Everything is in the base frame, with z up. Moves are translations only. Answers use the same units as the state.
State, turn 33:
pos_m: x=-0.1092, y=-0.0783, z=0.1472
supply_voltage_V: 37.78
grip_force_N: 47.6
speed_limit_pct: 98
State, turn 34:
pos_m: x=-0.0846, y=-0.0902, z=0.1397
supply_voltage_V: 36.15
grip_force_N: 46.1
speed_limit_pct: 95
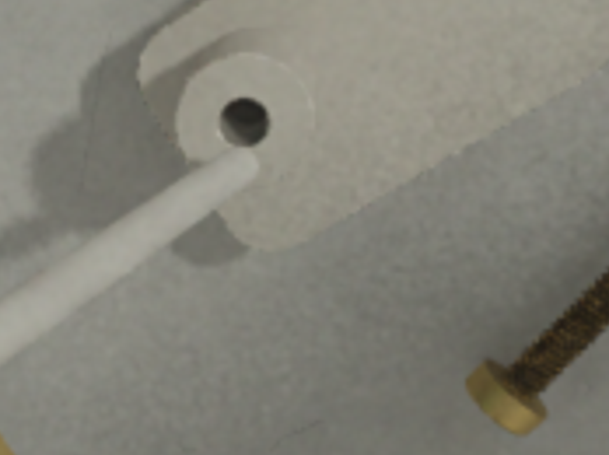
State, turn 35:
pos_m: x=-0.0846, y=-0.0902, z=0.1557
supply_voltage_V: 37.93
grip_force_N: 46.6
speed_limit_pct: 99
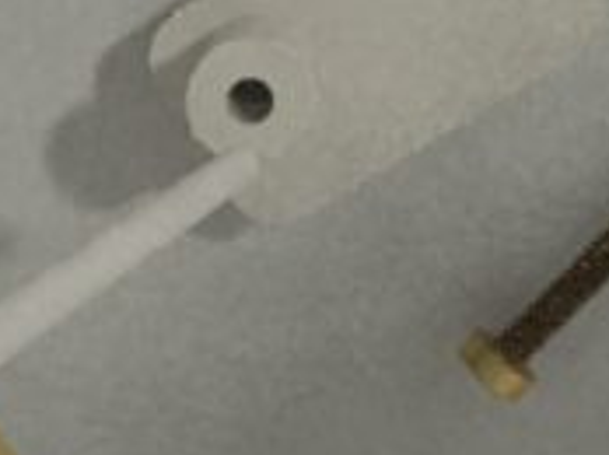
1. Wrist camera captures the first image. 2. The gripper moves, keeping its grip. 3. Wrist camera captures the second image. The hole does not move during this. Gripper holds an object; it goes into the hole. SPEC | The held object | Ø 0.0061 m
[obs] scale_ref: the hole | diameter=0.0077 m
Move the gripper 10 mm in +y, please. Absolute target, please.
x=-0.0846, y=-0.0802, z=0.1557
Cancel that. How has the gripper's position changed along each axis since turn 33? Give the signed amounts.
x=0.0246, y=-0.0119, z=0.0085
